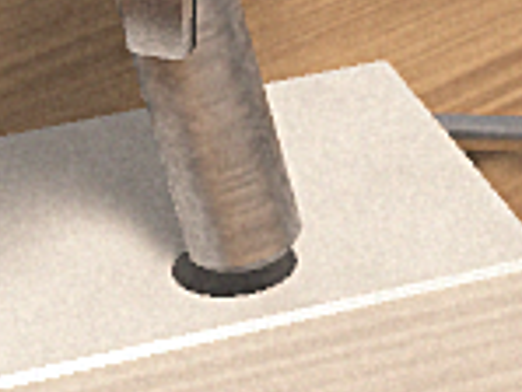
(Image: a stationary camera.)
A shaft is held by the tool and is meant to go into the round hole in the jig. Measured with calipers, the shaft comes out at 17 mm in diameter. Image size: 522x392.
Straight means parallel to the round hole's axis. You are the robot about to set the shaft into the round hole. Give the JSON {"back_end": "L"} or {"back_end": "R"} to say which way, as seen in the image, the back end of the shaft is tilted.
{"back_end": "L"}
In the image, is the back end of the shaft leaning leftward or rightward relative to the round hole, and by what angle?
Leftward, 9°
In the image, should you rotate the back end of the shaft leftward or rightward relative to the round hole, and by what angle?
Rightward, 9°
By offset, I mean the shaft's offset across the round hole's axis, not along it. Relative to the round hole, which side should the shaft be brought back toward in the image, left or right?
Left
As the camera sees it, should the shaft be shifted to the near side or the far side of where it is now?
the far side
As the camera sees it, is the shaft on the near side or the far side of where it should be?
the near side
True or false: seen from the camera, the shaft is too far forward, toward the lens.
True
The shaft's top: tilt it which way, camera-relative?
Toward the camera.
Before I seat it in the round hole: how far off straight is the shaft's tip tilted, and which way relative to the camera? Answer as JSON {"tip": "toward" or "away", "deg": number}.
{"tip": "toward", "deg": 4}
